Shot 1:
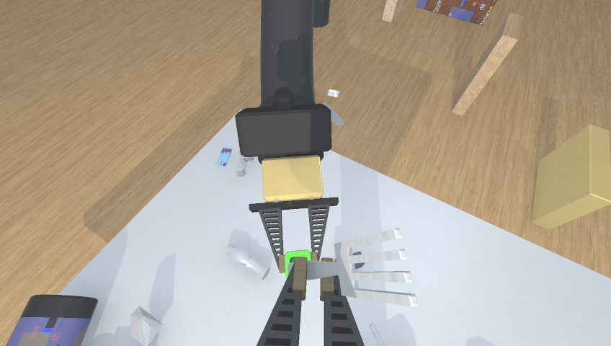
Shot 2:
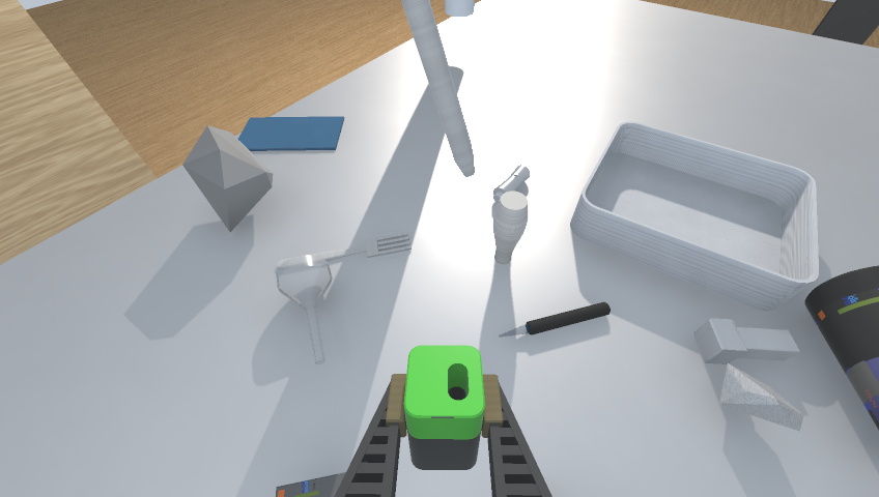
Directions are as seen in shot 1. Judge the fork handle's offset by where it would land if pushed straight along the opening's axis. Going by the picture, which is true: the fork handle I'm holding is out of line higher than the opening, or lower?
lower
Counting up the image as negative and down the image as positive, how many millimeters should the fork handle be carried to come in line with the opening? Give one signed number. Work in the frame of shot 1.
-5.0 mm
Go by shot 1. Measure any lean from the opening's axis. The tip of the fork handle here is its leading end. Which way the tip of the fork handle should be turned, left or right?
It should be turned to the right.
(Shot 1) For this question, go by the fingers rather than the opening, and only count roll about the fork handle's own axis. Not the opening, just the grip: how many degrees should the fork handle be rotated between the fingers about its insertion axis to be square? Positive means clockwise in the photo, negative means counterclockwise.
10°
